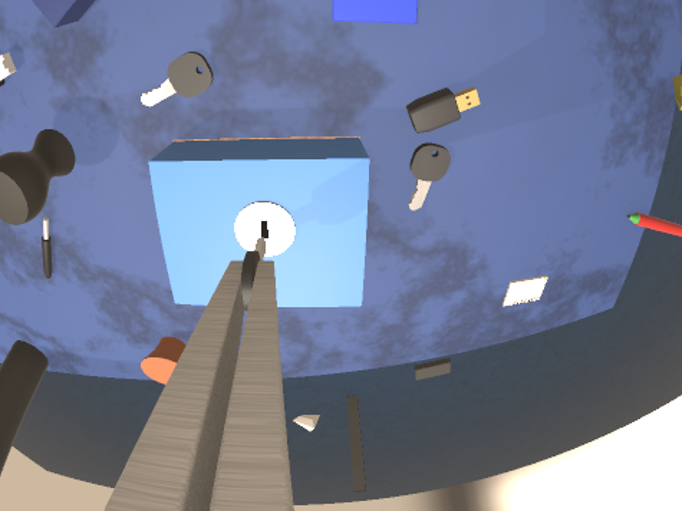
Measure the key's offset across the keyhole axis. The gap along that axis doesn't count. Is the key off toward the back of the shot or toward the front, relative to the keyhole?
Toward the back

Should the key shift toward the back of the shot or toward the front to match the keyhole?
Toward the front

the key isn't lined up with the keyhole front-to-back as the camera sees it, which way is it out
back, away from the camera

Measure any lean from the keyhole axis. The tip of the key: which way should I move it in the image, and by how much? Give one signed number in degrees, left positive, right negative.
2°

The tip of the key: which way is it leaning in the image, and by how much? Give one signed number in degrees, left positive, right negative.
-2°

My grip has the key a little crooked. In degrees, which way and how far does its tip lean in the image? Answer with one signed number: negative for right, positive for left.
-2°
